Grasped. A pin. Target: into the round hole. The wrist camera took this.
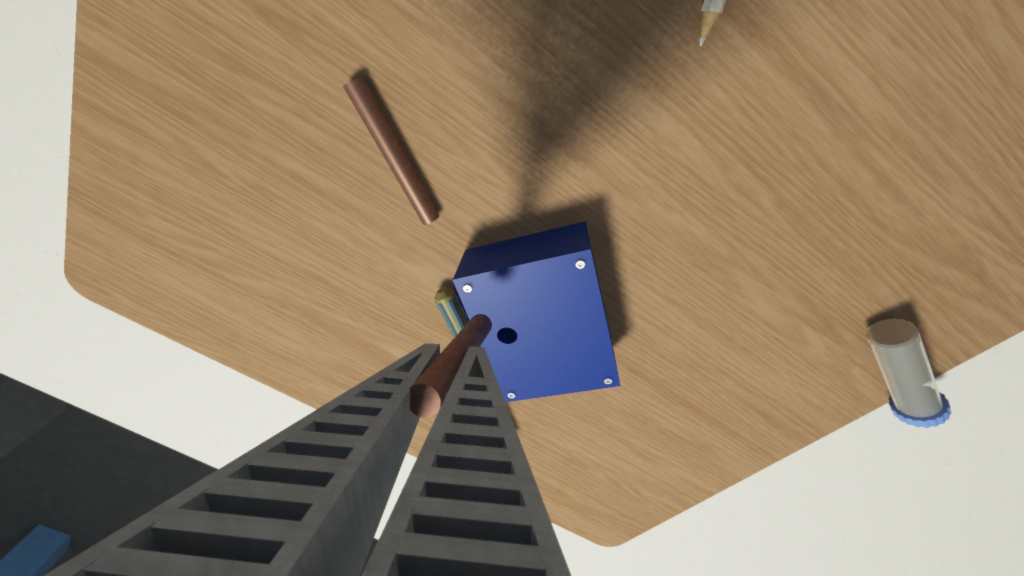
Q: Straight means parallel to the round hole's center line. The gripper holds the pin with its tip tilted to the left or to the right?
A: The tip is tilted to the right.

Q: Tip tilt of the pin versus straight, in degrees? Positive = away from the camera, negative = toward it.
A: +19°

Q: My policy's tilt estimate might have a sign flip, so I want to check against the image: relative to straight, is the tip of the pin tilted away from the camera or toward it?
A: The tip is tilted away from the camera.

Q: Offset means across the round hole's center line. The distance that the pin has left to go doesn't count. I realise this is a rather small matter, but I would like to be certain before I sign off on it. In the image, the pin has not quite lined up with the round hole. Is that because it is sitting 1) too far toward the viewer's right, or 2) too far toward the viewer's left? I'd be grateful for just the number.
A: 2

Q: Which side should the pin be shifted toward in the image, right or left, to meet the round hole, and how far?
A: Right, 12.4 mm

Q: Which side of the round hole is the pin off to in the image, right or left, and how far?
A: Left, 12.4 mm

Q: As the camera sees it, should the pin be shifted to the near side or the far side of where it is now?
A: the far side

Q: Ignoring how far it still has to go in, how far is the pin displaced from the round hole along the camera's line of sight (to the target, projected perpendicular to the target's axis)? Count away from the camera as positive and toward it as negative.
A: -22.3 mm

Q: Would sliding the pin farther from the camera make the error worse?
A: No
